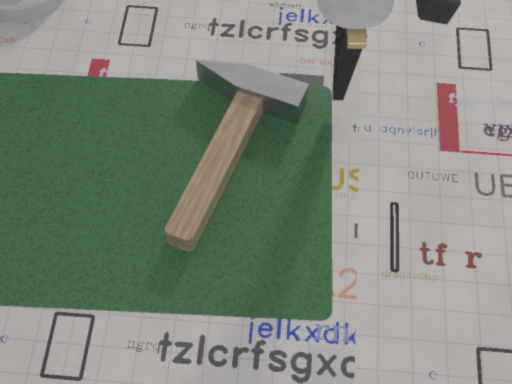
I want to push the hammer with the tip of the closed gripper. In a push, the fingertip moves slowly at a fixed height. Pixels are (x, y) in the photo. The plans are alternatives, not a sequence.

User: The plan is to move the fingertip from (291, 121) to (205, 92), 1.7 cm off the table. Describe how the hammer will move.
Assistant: It slides, and turns clockwise by about 55° (seen from above).

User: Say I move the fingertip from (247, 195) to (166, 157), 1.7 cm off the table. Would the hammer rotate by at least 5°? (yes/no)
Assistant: yes

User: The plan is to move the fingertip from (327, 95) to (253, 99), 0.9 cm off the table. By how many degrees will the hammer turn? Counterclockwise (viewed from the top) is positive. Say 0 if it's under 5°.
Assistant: 0

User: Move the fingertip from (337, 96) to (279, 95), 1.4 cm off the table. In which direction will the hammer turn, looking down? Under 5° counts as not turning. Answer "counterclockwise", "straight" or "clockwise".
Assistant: straight

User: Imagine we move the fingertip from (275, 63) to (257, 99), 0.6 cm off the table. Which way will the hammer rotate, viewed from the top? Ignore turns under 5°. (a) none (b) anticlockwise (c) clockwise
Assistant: a
